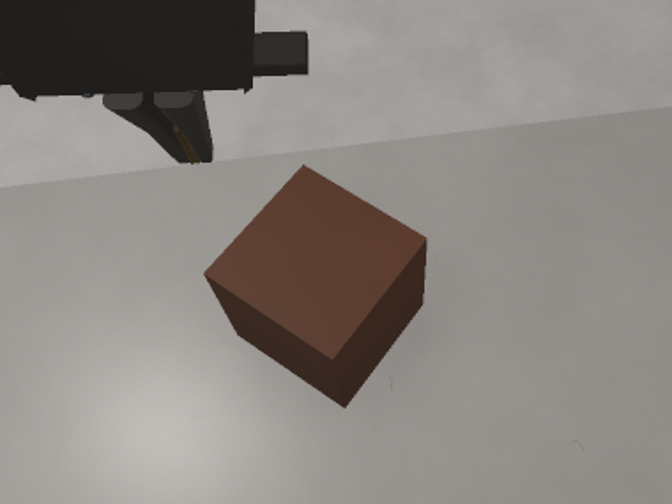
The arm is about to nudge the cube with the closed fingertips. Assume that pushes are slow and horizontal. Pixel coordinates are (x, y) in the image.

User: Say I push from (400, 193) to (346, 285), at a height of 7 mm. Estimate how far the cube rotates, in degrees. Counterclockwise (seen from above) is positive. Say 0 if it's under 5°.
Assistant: 0

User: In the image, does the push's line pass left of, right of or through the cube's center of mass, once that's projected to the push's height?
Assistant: Through it

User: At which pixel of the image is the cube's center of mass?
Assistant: (324, 290)

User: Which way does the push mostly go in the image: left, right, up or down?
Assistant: down
